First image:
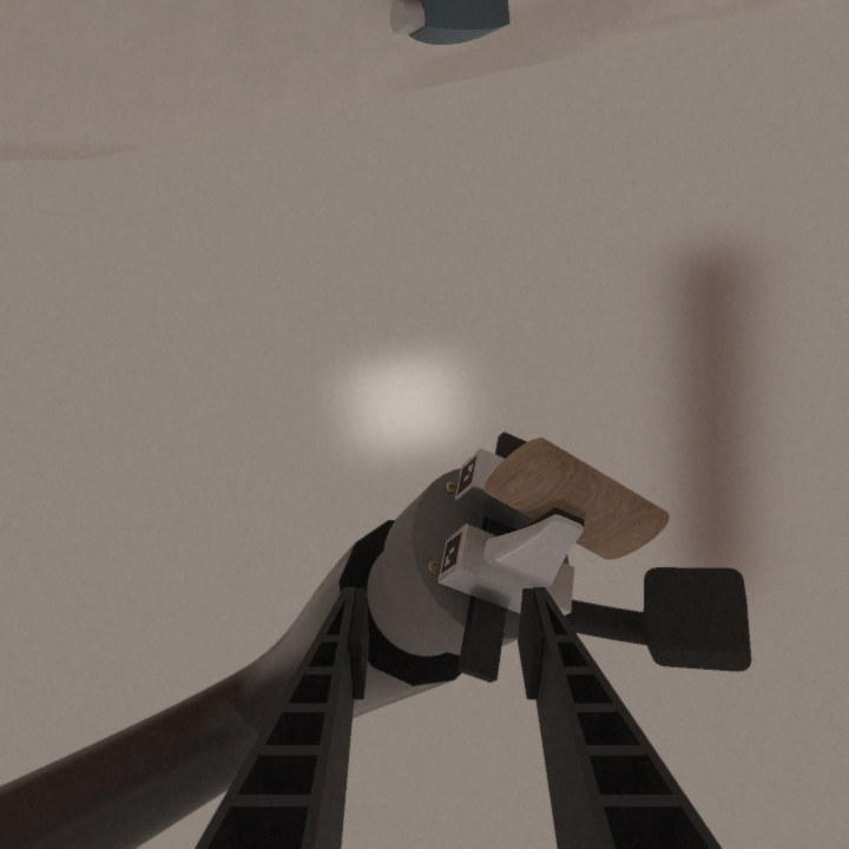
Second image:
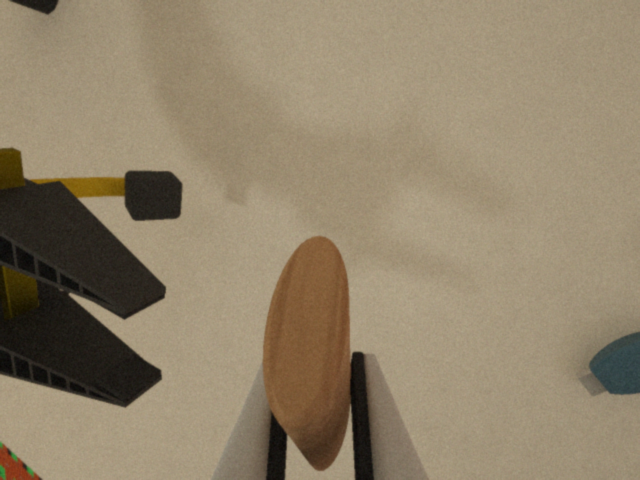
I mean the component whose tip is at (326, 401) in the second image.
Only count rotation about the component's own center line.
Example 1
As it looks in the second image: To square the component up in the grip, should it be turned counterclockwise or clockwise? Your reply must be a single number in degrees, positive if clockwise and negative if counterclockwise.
-7
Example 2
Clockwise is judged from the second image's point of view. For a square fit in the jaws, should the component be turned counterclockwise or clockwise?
Counterclockwise
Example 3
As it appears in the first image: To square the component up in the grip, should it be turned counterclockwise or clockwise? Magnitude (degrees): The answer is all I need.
Clockwise, 7 deg
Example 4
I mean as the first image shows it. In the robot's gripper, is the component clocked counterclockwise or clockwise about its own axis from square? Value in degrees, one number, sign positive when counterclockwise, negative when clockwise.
7
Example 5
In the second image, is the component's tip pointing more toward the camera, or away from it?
Away
